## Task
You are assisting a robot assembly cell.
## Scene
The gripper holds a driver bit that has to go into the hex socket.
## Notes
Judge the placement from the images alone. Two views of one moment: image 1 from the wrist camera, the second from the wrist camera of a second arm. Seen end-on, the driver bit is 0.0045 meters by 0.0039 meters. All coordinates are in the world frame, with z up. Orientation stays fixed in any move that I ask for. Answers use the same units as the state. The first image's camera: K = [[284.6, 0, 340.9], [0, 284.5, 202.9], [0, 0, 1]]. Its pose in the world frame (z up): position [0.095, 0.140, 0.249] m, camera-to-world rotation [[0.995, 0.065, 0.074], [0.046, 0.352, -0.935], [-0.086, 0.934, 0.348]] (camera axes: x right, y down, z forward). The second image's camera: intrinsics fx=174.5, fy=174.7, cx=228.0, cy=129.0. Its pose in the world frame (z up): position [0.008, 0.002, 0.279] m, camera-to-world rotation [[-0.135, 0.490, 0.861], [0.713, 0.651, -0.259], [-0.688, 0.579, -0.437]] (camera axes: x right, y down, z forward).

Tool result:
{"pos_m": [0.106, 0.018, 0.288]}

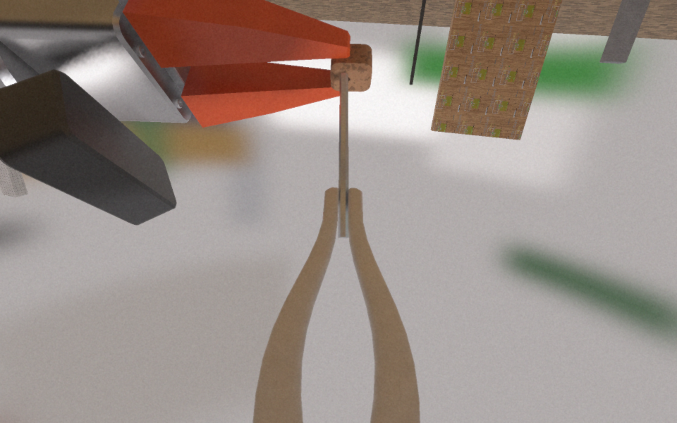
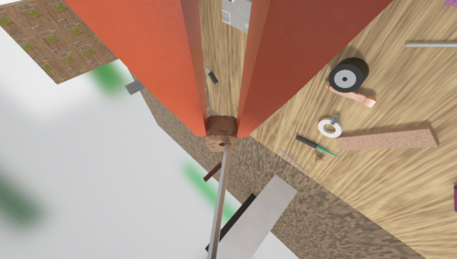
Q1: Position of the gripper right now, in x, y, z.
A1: [0.106, 0.018, 0.288]
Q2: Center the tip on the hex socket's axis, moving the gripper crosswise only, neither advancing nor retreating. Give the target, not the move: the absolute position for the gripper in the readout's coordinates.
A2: [0.107, 0.016, 0.290]
